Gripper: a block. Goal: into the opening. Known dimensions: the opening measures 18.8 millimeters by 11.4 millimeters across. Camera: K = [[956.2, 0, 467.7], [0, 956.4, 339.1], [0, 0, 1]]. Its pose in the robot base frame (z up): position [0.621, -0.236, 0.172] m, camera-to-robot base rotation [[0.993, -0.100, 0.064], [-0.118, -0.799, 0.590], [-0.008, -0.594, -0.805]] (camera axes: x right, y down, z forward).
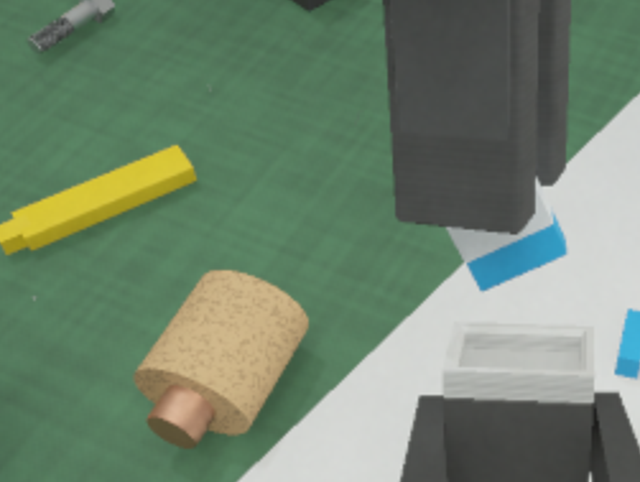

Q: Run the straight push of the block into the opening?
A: No. Tilt the block's rear end 26 degrees to the right, pivoting on its leading end. Turn it 5 degrees clockwise, as seen from its rear end. Shift the block 6.3 mm toward the viewer. Then slide it straight in.
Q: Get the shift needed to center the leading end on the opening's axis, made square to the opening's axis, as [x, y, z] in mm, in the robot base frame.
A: [-1.4, -5.6, 2.6]
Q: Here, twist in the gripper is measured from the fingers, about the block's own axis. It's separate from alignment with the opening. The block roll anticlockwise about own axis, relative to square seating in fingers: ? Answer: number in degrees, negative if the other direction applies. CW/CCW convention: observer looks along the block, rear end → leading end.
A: 15
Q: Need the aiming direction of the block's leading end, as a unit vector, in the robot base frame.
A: [0.39, -0.45, -0.80]
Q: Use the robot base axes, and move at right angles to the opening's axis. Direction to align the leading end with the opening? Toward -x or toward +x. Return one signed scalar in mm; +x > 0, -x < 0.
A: -1.4
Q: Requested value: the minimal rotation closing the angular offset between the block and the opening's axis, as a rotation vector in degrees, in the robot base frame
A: [5, 23, -10]
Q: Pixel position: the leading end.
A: [523, 264]
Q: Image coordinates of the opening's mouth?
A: [520, 347]
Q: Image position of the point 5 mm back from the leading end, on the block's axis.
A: [510, 238]
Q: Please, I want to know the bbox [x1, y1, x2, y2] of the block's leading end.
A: [481, 237, 568, 293]
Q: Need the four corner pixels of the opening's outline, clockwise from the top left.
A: [465, 328], [580, 332], [580, 368], [457, 363]
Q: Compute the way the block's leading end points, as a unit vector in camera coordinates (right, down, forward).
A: [0.45, 0.80, 0.40]
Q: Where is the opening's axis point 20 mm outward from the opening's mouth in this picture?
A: [521, 229]
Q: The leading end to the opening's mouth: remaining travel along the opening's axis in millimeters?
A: 11.3 mm
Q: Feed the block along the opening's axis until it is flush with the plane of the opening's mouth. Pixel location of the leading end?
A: [523, 328]
